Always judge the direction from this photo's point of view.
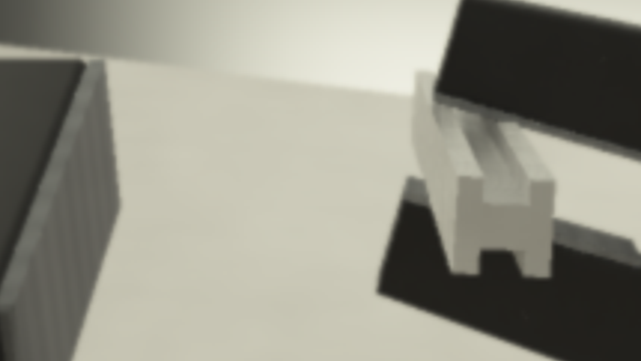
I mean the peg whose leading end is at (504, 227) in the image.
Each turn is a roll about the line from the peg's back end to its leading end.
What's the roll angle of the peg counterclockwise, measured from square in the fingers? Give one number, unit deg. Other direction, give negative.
12.9
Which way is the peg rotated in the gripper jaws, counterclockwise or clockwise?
Counterclockwise
